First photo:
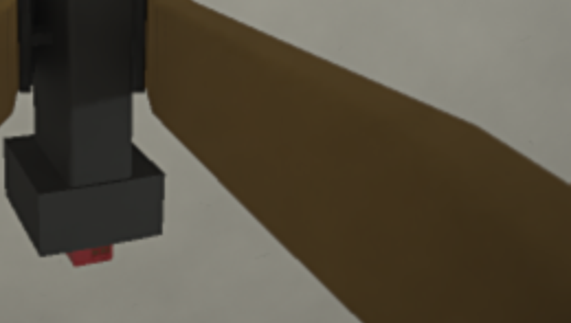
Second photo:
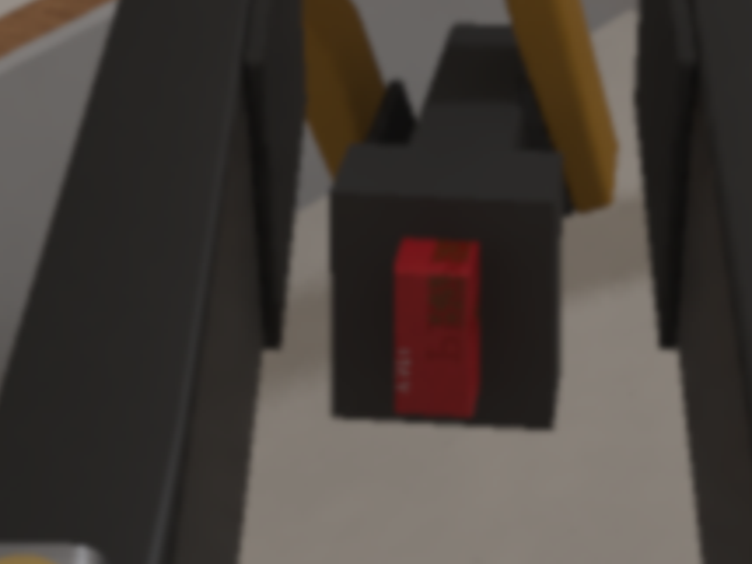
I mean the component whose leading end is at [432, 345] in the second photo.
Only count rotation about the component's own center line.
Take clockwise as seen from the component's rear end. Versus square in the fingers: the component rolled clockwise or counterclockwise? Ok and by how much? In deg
counterclockwise, 18.8°

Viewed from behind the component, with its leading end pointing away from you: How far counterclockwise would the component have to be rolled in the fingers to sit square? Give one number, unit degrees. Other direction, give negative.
-18.8

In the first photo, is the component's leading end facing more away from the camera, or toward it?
away

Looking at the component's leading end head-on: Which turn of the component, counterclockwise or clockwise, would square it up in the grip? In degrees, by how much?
counterclockwise, 18.8°

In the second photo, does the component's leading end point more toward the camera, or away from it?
toward
